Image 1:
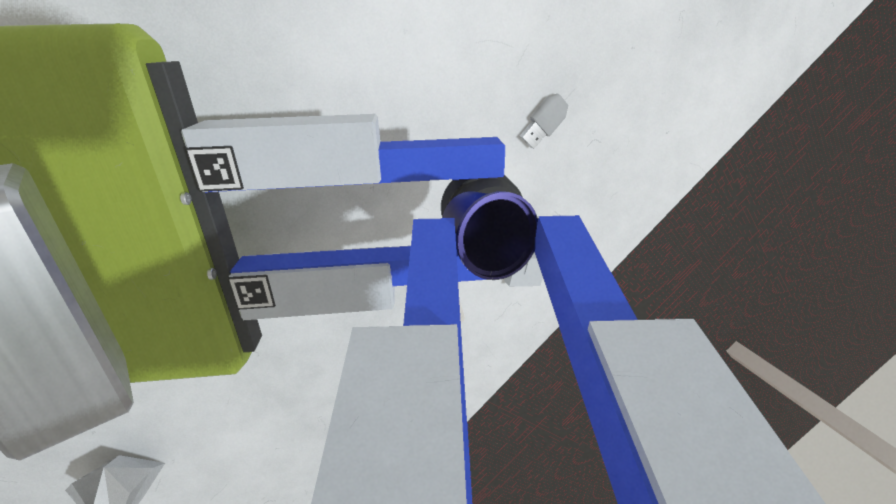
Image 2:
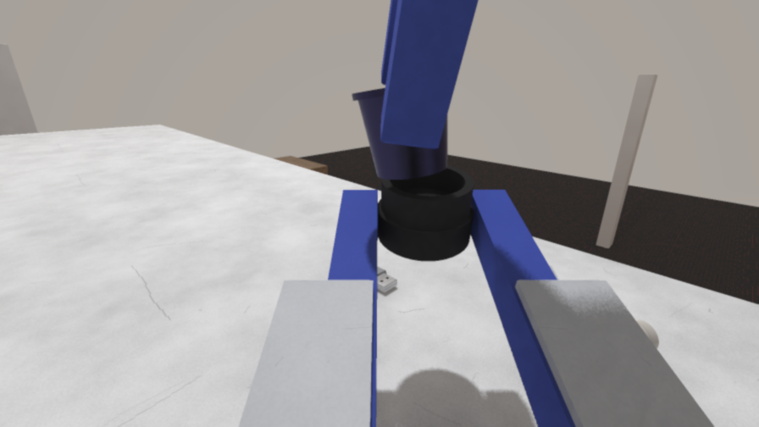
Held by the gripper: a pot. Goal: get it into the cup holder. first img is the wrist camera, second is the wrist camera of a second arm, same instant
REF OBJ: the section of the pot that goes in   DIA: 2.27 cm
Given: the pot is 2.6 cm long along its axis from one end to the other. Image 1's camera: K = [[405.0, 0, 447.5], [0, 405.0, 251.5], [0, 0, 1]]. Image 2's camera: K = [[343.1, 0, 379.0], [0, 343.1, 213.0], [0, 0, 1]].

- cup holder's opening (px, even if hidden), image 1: (492,225)
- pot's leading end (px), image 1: (469,220)
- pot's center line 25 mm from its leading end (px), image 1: (499,237)
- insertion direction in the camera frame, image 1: [-0.18, -0.46, 0.87]
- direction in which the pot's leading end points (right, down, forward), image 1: [-0.35, -0.29, 0.89]
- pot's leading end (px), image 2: (411,169)
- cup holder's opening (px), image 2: (427,179)
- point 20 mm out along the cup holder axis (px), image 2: (431,124)
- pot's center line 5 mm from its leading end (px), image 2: (409,154)
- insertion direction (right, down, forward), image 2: [0.00, 0.87, 0.50]
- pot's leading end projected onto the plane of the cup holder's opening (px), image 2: (410,193)
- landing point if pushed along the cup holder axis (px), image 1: (464,212)

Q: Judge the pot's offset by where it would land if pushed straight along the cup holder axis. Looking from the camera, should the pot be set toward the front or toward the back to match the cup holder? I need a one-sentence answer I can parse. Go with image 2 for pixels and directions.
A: It should be set toward the back.

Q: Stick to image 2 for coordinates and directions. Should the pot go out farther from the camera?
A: Yes

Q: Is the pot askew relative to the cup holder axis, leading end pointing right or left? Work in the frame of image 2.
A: right

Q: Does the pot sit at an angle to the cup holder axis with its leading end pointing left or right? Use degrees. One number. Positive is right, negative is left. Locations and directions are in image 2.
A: +10

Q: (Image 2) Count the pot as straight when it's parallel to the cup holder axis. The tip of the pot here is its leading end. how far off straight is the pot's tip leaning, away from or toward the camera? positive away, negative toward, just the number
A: -9°

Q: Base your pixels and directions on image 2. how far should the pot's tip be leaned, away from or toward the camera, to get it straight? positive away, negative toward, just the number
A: +9°

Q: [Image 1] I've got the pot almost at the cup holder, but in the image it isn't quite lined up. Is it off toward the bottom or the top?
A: top

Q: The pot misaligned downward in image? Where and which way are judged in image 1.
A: No

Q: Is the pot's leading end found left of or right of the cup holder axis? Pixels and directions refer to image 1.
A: left

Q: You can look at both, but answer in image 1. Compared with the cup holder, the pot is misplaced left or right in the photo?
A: Left
